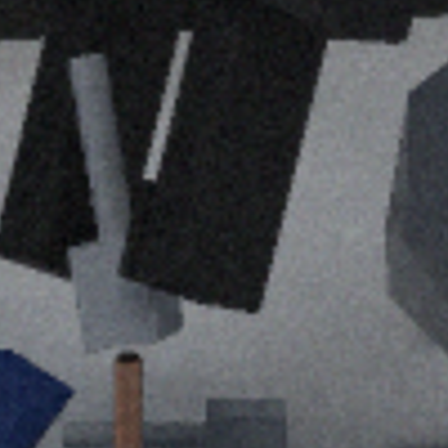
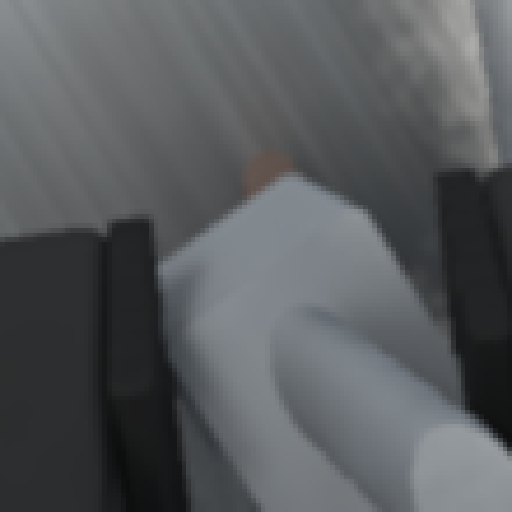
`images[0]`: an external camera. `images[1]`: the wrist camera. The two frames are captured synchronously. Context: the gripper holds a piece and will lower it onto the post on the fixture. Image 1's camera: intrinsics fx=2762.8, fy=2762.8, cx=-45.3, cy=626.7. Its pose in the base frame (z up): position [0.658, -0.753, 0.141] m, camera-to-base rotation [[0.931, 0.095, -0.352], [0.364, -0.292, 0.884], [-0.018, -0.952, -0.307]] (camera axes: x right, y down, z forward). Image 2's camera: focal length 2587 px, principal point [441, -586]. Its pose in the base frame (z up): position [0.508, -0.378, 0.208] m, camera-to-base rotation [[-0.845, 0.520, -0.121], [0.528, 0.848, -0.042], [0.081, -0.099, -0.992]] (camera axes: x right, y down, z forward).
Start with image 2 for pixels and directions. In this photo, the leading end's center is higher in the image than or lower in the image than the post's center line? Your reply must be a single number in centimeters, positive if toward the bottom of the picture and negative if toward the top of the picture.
0.1

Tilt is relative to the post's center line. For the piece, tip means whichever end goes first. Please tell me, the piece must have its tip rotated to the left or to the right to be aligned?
To the right.

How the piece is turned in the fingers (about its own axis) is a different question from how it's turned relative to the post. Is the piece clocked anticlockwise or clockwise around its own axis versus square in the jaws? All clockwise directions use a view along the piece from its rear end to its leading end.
anticlockwise

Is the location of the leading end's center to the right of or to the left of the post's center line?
left

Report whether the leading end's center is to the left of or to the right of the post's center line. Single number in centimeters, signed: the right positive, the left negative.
-0.1

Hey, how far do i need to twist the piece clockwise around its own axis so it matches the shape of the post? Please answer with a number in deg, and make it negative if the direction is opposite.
0

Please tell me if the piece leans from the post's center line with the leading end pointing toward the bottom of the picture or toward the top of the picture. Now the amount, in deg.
4 deg down
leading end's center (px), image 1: [135, 340]
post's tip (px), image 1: [128, 353]
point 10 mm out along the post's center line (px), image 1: [128, 291]
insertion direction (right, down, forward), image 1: [0.02, 0.95, 0.31]
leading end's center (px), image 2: [269, 331]
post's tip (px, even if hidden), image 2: [286, 312]
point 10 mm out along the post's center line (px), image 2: [289, 355]
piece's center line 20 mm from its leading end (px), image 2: [347, 399]
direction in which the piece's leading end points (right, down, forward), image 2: [-0.27, 0.16, 0.95]
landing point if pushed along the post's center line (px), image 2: [268, 322]
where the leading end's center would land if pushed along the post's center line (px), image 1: [135, 353]
